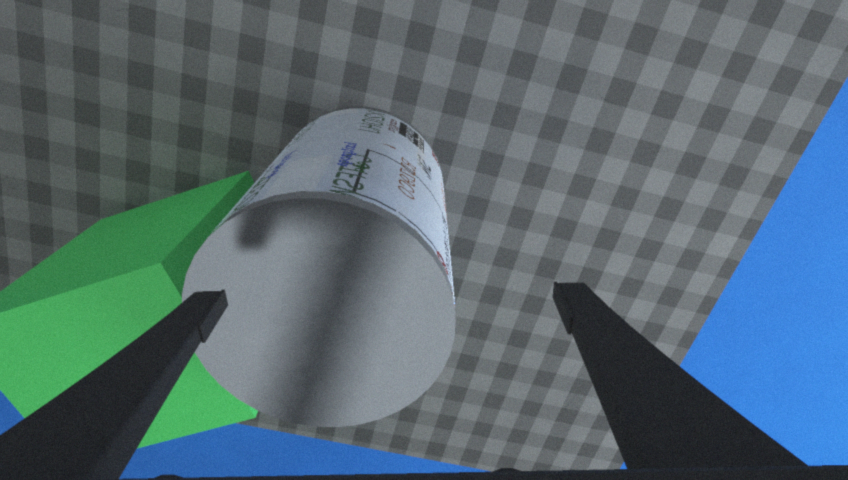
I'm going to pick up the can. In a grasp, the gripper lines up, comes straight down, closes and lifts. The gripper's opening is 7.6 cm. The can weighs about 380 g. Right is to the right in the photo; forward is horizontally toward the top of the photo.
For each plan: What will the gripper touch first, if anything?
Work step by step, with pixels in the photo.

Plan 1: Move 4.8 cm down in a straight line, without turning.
Path of the gripper's tip: [389, 293] to [398, 213]
Height above the table: 12.4 cm to 7.6 cm
After 1.5 cm, a finger hits the can at [241, 260].
Answer: The can
